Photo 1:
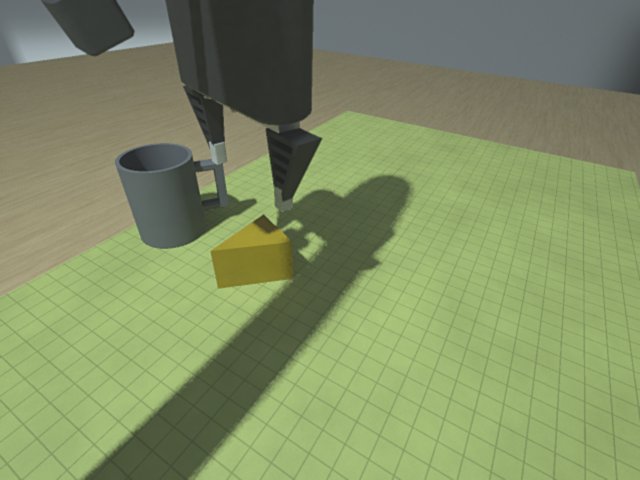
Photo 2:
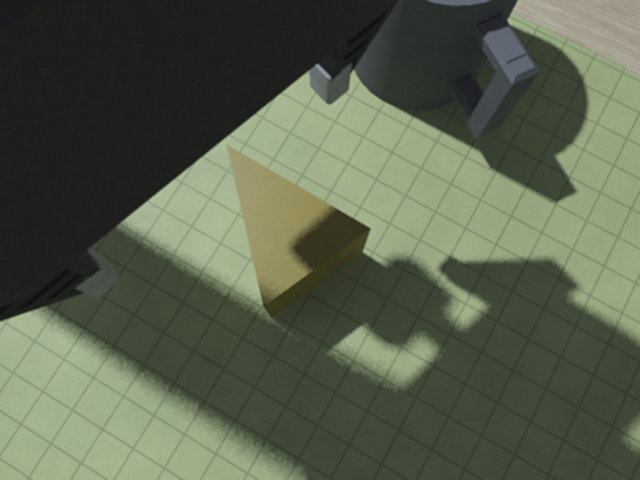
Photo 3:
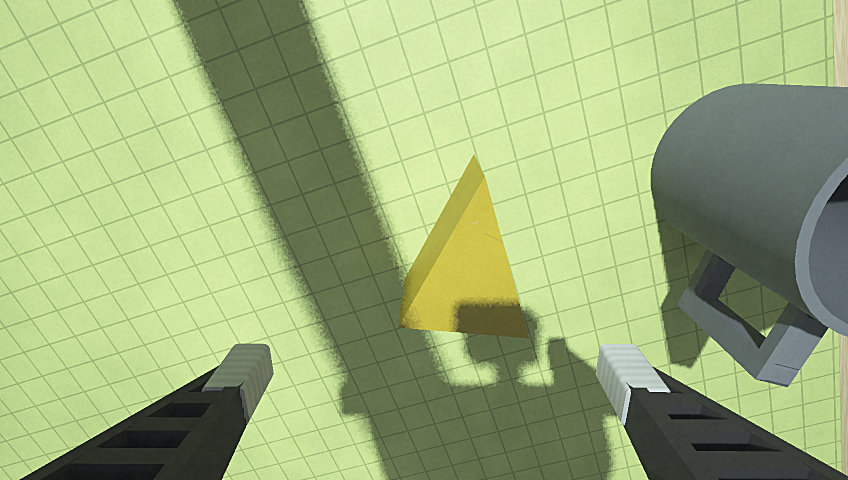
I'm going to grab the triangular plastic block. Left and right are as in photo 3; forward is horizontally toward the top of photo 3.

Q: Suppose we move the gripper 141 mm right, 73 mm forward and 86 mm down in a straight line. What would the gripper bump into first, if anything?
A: The mug
